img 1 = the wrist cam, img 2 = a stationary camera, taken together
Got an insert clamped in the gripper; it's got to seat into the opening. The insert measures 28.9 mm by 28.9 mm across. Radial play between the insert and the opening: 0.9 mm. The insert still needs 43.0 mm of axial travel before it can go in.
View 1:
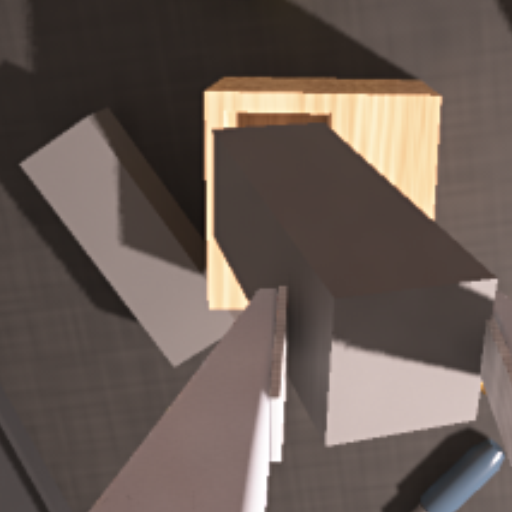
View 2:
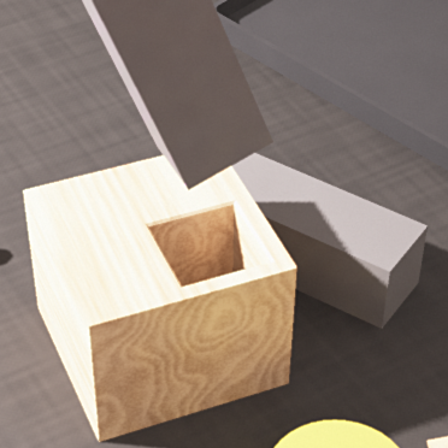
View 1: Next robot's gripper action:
Swing the insert's rear end 19° left and 10° up in the image, pivoting on its tip. Shift the insert 3 mm down in the image. Then guide it straight in.
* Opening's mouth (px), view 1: (277, 164)
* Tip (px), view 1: (268, 180)
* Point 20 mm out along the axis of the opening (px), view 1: (273, 176)
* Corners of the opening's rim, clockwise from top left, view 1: (226, 112), (328, 114), (326, 214), (227, 212)
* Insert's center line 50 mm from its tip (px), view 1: (333, 264)
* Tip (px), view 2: (213, 144)
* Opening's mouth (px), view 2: (209, 242)
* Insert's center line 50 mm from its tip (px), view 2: (148, 6)
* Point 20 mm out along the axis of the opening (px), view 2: (209, 195)
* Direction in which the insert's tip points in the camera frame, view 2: [0.34, 0.65, 0.68]
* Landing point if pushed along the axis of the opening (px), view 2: (213, 249)
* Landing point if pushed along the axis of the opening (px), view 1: (277, 152)
